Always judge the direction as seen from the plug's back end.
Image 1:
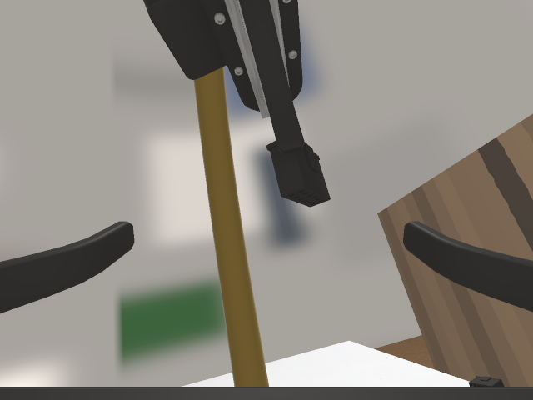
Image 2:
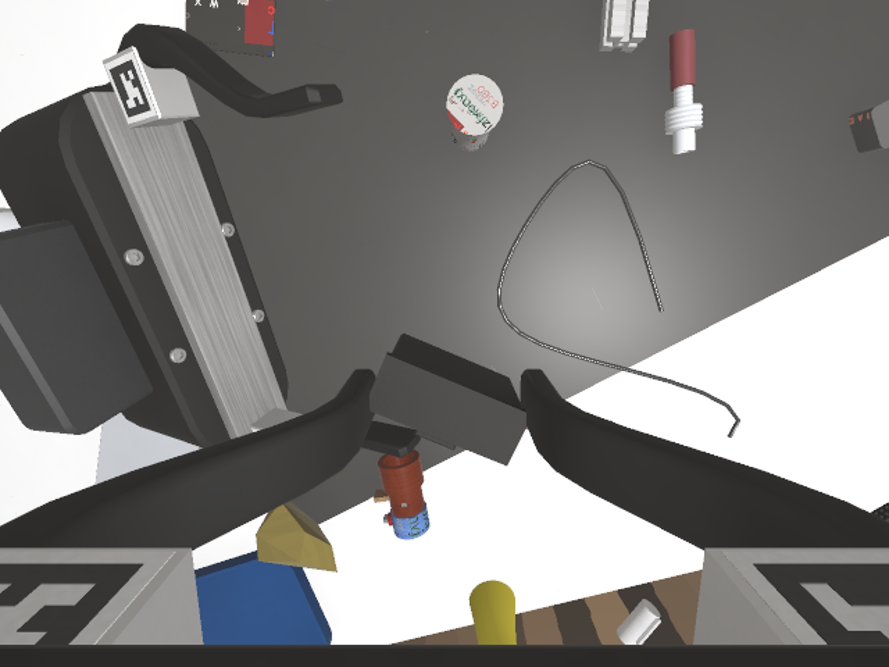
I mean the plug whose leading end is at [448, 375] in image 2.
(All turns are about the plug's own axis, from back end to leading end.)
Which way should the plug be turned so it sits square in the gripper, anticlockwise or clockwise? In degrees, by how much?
anticlockwise, 23.4°
